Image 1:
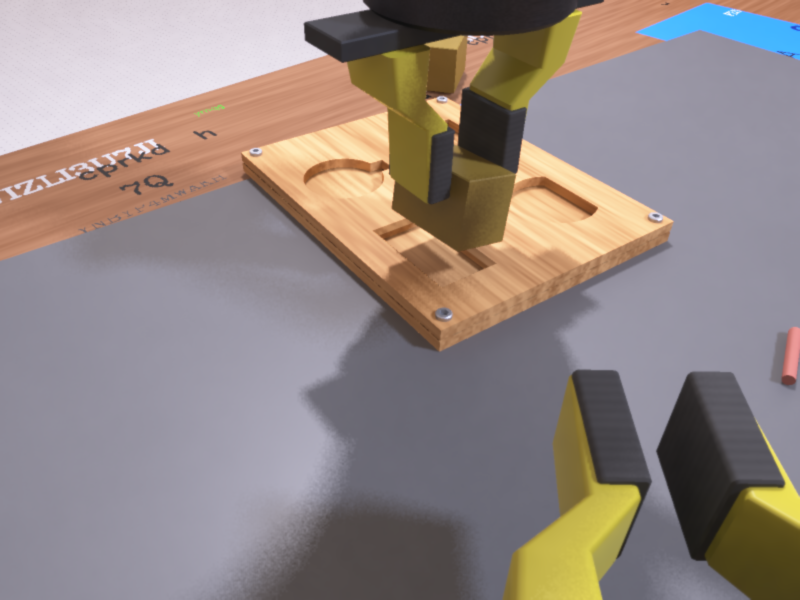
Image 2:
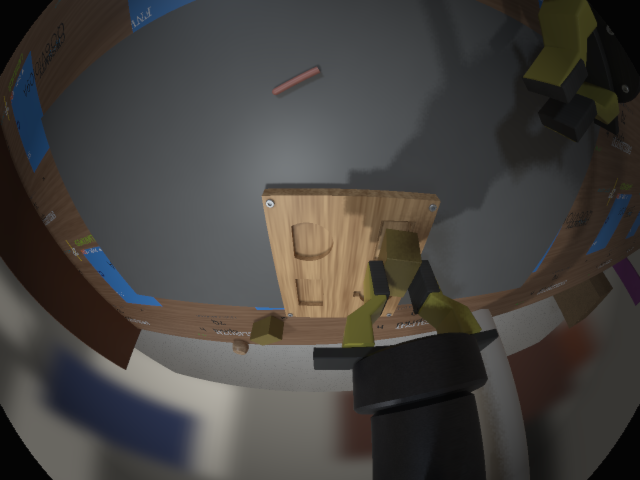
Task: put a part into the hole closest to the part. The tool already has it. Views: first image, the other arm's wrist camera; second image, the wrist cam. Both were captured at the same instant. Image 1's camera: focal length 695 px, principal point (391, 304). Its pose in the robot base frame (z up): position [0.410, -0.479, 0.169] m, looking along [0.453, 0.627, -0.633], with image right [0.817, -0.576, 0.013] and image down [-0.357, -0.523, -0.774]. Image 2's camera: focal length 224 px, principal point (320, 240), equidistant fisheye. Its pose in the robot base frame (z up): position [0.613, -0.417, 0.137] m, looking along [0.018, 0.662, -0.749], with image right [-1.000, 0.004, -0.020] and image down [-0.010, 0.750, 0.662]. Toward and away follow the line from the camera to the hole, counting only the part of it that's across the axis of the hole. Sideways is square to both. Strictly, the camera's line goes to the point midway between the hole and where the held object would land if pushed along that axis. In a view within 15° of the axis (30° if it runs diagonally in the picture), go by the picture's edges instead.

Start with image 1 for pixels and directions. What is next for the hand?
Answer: Tilt the part's tail end 5 degrees left and 9 degrees to the near side, pivoting on its leading end. Move the part 4.4 mm left and 2.2 mm to the far side. Then push it straight in.
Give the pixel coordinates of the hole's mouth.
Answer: (432, 246)
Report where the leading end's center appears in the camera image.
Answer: (445, 225)
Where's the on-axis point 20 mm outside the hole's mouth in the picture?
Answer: (435, 203)
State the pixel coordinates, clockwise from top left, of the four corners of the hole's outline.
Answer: (378, 231), (424, 214), (489, 262), (442, 283)
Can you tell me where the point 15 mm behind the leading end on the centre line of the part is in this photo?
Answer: (451, 189)
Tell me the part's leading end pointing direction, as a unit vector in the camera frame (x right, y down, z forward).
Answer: [-0.11, 0.86, 0.50]
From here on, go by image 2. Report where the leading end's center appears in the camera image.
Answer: (395, 250)
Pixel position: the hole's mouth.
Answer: (392, 244)
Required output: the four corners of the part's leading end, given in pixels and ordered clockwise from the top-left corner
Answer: (386, 228), (416, 232), (401, 268), (376, 265)
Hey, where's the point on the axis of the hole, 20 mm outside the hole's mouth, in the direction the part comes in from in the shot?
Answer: (398, 262)
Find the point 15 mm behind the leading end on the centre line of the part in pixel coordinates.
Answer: (395, 266)
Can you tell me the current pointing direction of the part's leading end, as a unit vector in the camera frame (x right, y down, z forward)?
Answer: [0.19, -0.70, 0.69]
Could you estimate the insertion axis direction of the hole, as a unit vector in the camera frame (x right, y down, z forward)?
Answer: [0.02, -0.66, 0.75]
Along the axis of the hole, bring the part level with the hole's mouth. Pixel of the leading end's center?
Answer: (391, 240)
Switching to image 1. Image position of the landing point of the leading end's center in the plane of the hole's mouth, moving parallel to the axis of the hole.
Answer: (443, 250)
